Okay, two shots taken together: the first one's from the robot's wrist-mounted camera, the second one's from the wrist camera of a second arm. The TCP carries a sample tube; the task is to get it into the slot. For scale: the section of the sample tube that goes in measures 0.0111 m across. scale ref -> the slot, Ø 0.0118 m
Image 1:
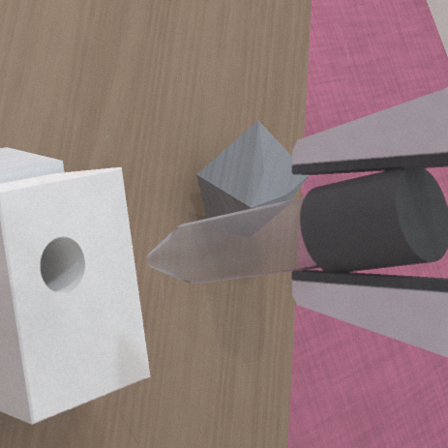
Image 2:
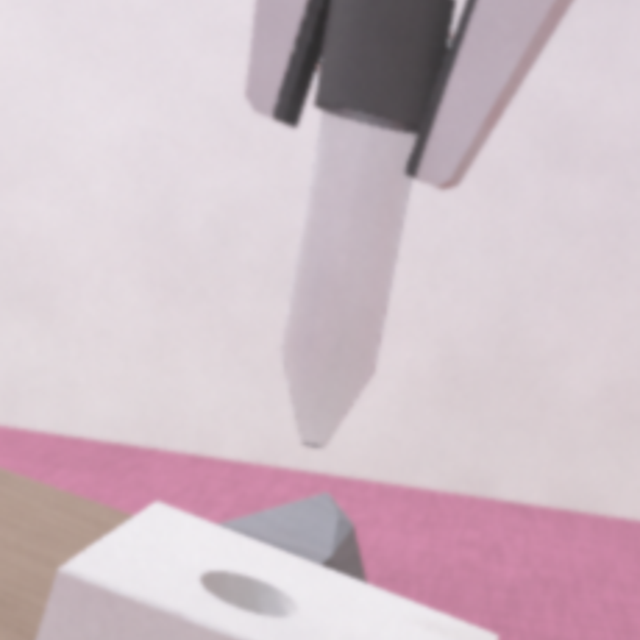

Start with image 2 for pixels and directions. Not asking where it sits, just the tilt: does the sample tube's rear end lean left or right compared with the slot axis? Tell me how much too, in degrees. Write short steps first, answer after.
Tip at (312, 445)
30 mm back along its center line: (360, 184)
If it were straight, that would be at (402, 197)
The difference has a component of 43.6 px left
At about 9.14 px/mm, that's 43.6 / 9.14 = 4.8 mm
Its rear end leans asin(4.8 / 30) = 9° that way, so its tip points right
Answer: Left, 9 degrees
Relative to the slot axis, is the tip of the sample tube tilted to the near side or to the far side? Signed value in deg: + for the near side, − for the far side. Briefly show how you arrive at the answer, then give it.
If it were straight, the sample tube would be seen about 78° from end-on
It's seen about 81° from end-on
Its rear end leans 81 - 78 = 3° to the far side, so its tip points to the near side
Answer: 3
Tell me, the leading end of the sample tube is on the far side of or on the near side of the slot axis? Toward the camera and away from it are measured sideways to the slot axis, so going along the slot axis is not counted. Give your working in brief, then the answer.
Image 2: tip at (312, 445), slot at (249, 593)
Image 1: tip at (151, 260), slot at (63, 265)
Let g be the gap along the axis, d the offset away from image 2's camera, and s the offset to the right in image 2
s ≈ 1.0 mm
In image 2 it looks 18.8 mm out along the axis: 0.94 g + 0.34 d = 18.8
In image 1 it looks 16.9 mm out along the axis: 0.61 g + 0.73 d + 0.3 s = 16.9
Solving: g = 16.9 mm, d = 8.6 mm
Answer: Far side
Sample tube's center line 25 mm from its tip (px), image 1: (260, 241)
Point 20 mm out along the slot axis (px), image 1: (129, 270)
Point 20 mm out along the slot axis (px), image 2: (307, 432)
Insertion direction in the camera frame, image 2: [-0.37, 0.89, 0.26]
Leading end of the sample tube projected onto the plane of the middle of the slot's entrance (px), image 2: (266, 574)
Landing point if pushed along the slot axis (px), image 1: (94, 256)
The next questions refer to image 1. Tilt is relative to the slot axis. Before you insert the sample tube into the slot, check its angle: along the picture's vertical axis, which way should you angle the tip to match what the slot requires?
Up
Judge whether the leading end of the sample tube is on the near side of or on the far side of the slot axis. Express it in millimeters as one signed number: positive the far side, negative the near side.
8.3
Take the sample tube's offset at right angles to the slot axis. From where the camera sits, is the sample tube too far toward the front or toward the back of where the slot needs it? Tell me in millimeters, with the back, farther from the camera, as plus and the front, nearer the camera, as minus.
+8.3 mm
